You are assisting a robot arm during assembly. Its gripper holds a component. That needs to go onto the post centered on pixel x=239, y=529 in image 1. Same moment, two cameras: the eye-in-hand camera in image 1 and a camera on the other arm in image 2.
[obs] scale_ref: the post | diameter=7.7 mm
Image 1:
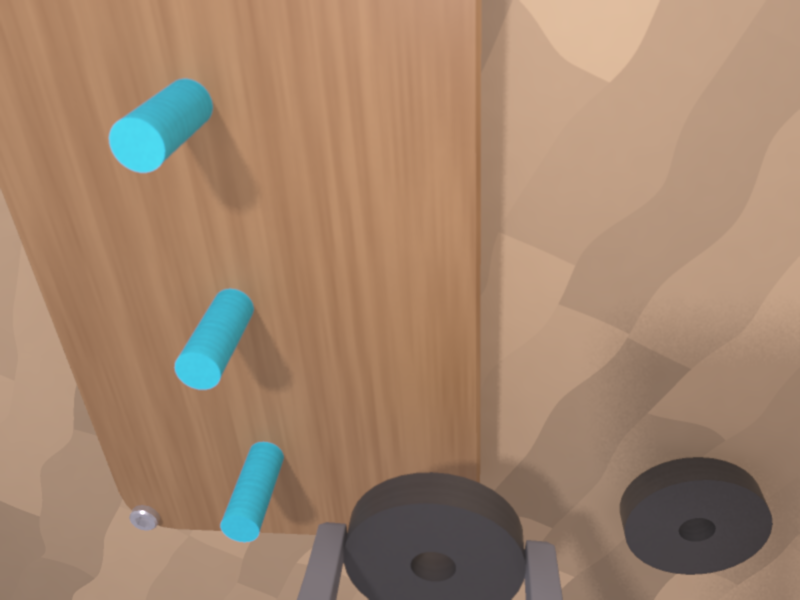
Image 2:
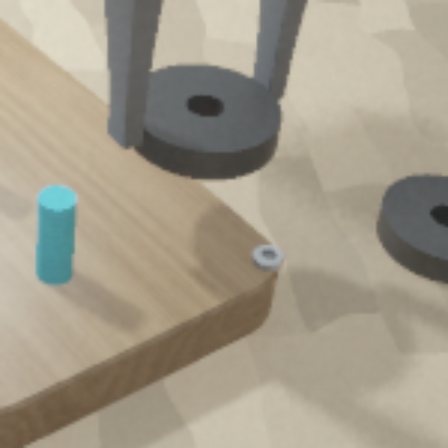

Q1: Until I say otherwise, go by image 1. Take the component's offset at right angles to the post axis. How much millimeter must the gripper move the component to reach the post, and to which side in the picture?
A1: 36.6 mm to the left
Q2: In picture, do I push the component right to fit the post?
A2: No
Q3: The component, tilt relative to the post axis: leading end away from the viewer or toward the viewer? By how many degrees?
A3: 0°
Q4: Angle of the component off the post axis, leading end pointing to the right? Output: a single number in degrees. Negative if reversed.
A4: 0
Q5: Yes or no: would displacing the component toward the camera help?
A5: No
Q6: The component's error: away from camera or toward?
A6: Toward the camera.
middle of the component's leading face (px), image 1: (435, 533)
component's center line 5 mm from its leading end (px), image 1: (433, 555)
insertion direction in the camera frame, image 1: [0.10, -0.53, 0.84]
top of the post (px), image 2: (57, 197)
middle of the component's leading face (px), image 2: (201, 134)
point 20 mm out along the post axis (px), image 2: (60, 114)
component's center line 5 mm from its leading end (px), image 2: (204, 114)
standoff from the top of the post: 0.2 mm
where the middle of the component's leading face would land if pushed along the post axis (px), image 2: (201, 134)
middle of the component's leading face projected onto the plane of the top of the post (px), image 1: (435, 532)
